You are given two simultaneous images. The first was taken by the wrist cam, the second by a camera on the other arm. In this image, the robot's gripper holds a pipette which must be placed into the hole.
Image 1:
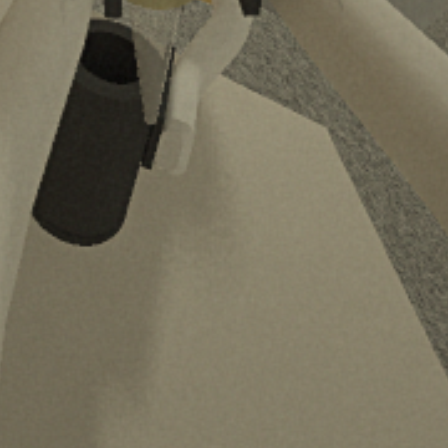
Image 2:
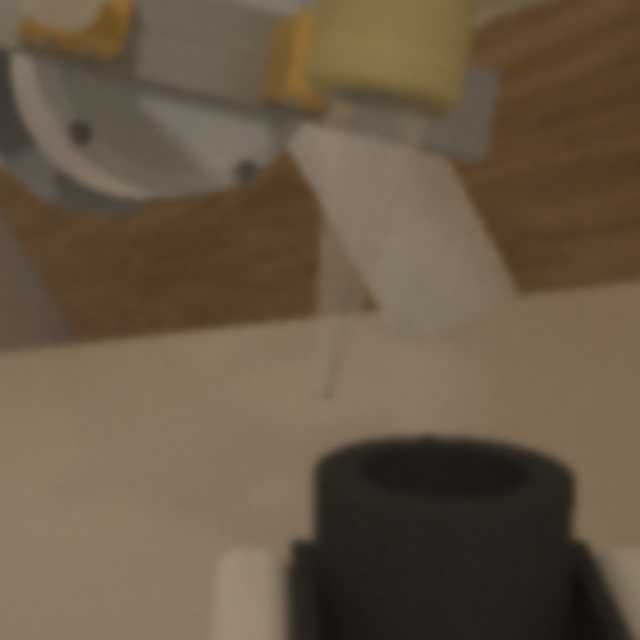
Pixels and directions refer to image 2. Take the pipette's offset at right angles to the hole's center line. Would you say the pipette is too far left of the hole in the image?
Yes

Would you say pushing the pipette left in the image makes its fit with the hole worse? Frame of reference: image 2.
Yes

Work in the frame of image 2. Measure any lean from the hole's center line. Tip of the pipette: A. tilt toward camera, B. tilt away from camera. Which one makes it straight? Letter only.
B

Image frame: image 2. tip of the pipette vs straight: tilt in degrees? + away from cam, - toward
-10°

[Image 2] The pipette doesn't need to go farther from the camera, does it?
No, it doesn't.

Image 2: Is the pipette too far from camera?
Yes

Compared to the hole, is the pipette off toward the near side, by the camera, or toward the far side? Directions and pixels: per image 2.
Toward the far side, 16.4 mm.

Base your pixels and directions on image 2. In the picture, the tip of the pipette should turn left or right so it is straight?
right
